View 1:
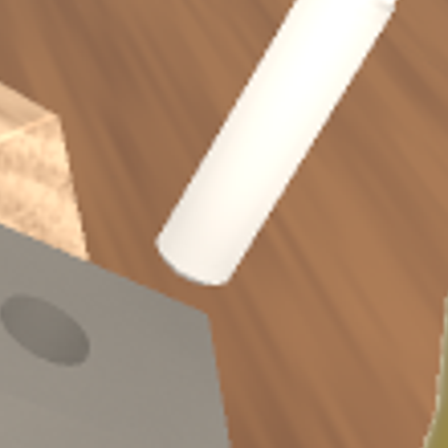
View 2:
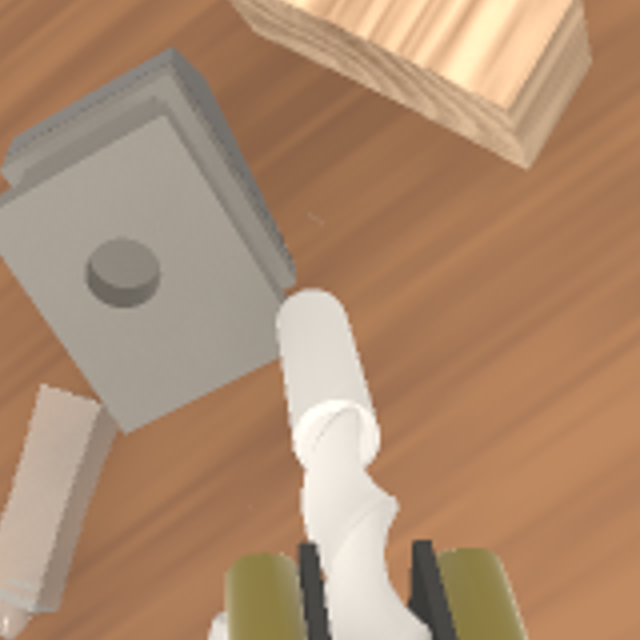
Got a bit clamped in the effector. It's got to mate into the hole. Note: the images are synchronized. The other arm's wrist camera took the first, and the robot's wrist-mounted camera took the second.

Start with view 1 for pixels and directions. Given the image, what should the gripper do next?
Tilt the bit's back end 4.7° right, pivoting on its leading end. Shift the bit 0.91 cm left and 2.60 cm towards the camera. Then guide it straight in.
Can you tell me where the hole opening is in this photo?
[45, 330]
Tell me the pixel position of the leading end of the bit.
[189, 264]
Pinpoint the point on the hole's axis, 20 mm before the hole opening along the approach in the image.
[139, 196]
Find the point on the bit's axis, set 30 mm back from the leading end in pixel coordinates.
[306, 68]
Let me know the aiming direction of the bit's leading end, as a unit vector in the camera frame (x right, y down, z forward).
[-0.54, 0.75, 0.38]
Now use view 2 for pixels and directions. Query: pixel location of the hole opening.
[123, 273]
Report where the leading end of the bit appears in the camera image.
[311, 320]
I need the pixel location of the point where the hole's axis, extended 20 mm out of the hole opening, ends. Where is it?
[113, 331]
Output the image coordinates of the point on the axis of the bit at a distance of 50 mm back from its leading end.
[343, 471]
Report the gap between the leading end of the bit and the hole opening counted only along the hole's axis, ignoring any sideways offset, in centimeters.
0.36 cm
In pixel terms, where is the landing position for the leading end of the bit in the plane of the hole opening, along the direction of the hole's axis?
[309, 310]
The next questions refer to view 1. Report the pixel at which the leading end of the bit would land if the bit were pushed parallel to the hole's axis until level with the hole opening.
[174, 285]
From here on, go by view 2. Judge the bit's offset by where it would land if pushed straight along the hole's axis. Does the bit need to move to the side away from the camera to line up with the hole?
No
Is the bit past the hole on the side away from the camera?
Yes
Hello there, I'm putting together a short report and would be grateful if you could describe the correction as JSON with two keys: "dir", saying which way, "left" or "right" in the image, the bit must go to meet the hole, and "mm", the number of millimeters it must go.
{"dir": "left", "mm": 27.0}
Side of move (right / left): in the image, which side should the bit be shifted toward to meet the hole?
Left
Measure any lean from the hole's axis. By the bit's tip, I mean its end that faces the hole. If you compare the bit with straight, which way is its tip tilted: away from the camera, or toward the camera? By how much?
Away from the camera, 4.8 degrees
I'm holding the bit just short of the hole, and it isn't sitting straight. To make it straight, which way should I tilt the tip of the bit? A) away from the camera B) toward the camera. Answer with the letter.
B
